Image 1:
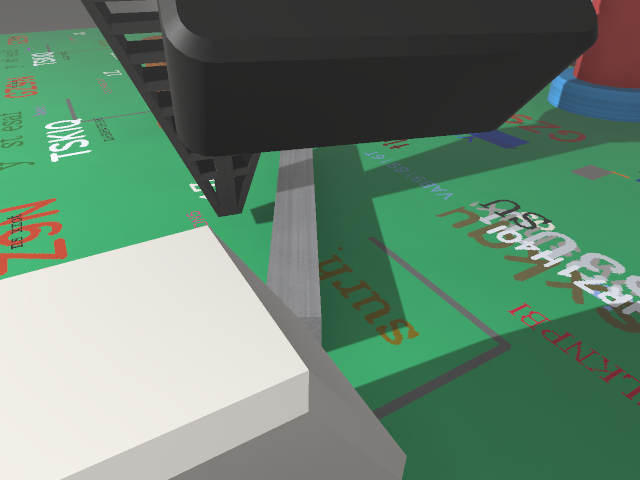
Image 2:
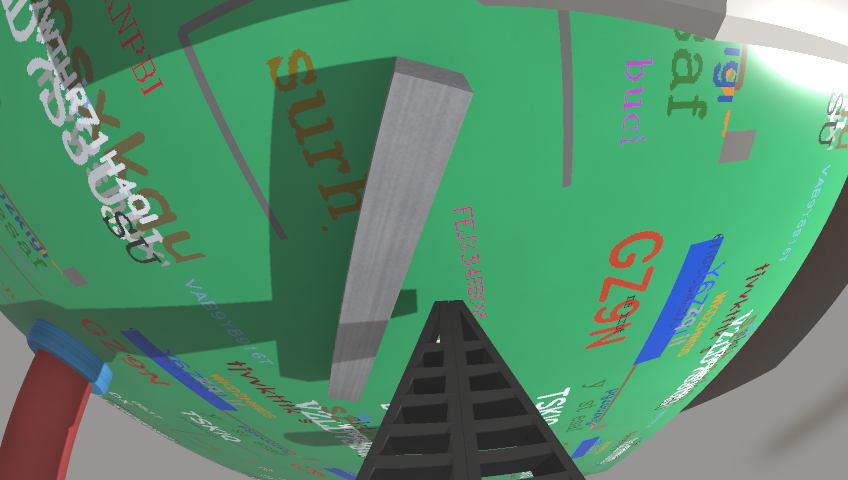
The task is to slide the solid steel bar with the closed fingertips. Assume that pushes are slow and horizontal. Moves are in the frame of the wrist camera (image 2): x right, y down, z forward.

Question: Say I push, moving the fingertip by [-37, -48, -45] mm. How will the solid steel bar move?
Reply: It slides, and turns counterclockwise by about 20° (seen from above).

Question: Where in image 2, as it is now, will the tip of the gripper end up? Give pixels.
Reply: [315, 158]

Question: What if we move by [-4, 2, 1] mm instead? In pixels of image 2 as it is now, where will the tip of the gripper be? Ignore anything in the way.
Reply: [437, 318]

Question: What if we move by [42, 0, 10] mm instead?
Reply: [547, 305]

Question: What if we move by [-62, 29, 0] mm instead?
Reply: [293, 378]
